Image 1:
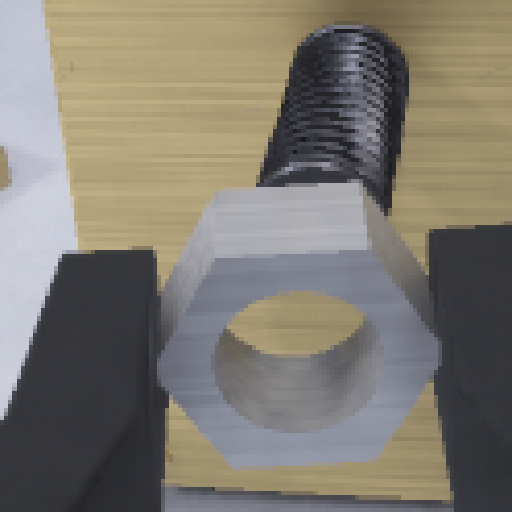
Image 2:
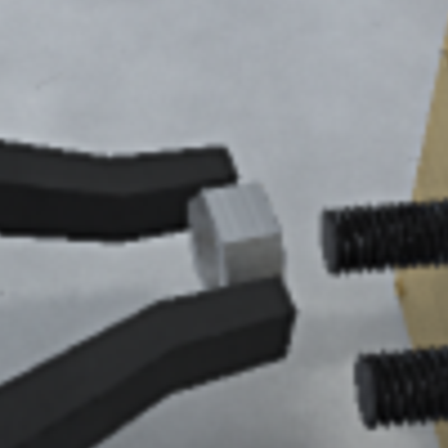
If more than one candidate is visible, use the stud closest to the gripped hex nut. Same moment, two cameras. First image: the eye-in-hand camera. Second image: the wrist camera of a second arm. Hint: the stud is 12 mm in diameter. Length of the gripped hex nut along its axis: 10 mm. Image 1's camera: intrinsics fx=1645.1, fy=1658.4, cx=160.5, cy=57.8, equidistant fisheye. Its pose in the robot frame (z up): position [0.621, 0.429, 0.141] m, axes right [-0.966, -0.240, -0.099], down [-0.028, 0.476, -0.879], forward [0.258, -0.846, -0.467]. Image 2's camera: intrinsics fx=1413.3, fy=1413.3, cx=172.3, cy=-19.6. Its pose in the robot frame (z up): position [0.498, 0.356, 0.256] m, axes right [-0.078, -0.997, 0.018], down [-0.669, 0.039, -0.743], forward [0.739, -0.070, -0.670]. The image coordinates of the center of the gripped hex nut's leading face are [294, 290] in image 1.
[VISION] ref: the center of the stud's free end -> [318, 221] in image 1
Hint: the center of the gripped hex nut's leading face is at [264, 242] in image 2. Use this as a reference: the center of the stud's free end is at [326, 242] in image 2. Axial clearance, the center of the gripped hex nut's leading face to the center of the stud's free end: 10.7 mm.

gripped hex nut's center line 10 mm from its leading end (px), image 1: [298, 362]
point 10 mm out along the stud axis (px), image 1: [302, 291]
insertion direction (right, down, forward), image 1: [0.21, -0.48, 0.85]
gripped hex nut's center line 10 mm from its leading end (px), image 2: [208, 253]
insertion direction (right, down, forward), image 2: [0.99, -0.06, 0.10]
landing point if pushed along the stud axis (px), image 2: [326, 237]
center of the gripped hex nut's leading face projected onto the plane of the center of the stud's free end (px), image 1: [312, 215]
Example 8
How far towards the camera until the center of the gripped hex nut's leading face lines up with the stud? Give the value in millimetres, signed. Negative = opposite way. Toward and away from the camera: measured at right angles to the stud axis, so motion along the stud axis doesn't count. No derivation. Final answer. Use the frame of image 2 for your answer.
0
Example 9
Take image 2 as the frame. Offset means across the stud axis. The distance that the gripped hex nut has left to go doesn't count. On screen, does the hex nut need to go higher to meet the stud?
No
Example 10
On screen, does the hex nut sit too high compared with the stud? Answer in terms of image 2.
Yes
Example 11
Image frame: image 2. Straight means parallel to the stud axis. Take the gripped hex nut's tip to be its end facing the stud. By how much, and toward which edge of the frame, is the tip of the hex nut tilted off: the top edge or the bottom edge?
6° toward the top edge
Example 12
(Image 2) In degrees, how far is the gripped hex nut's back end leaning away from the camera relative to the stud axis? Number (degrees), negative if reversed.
-9
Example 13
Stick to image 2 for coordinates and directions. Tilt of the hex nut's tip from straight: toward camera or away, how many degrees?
Away, 9°
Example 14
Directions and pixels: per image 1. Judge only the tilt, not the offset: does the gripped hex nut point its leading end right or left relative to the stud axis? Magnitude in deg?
9° left
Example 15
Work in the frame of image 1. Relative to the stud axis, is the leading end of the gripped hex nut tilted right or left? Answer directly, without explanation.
left
